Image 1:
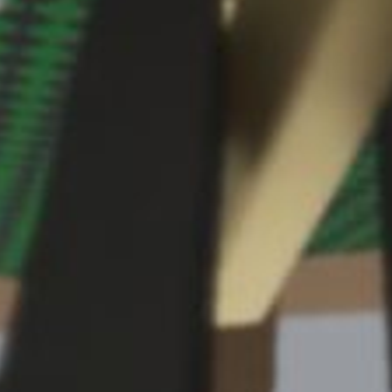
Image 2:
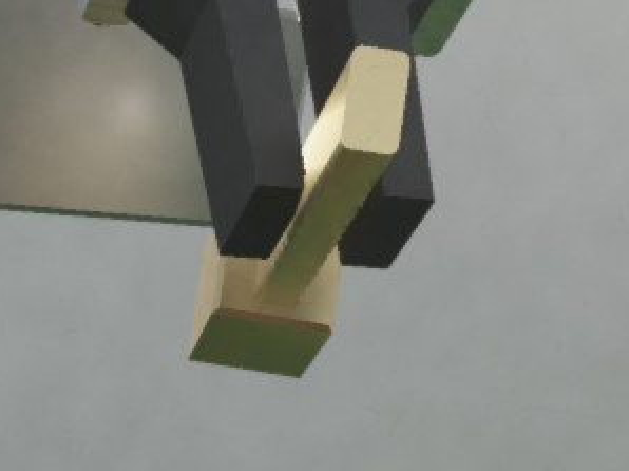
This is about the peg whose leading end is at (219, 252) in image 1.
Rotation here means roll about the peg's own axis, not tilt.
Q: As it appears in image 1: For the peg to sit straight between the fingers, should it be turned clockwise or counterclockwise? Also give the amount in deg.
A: 9 degrees clockwise

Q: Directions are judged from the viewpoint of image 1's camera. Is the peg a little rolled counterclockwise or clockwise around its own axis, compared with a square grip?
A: counterclockwise

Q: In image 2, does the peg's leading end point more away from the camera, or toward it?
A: toward
